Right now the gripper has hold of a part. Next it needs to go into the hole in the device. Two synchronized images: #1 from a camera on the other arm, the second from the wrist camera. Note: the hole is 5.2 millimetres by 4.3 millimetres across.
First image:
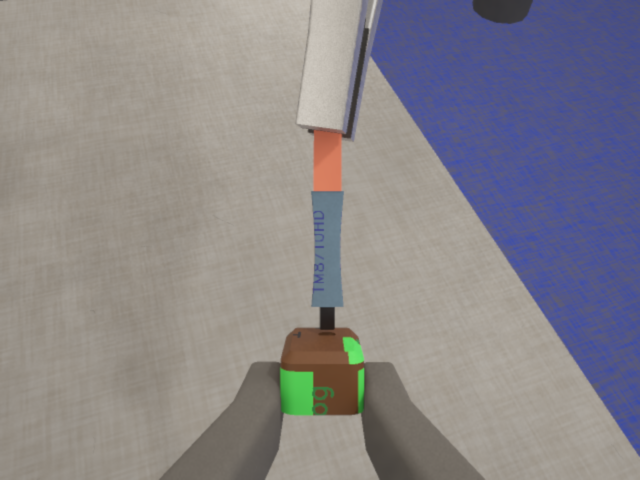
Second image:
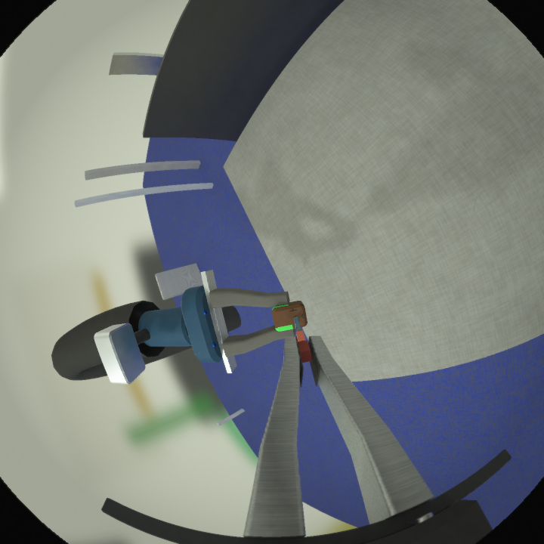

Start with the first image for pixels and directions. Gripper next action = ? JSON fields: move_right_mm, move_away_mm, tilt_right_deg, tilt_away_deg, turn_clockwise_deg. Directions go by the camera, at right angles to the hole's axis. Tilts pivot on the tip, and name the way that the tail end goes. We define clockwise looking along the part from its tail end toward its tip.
{"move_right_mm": -0.1, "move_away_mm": -0.3, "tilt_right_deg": 0, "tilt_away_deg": 0, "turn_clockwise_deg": 0}
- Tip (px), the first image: (327, 328)
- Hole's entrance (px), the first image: (326, 334)
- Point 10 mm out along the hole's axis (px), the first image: (326, 300)
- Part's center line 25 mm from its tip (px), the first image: (327, 243)
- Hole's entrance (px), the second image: (295, 319)
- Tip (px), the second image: (295, 319)
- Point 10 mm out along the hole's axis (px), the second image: (296, 322)
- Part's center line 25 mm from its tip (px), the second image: (298, 329)
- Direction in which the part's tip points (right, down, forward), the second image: [0.03, -0.05, 1.00]
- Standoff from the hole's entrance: 1.5 mm
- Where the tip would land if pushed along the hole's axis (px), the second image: (295, 319)
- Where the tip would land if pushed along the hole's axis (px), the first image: (327, 333)
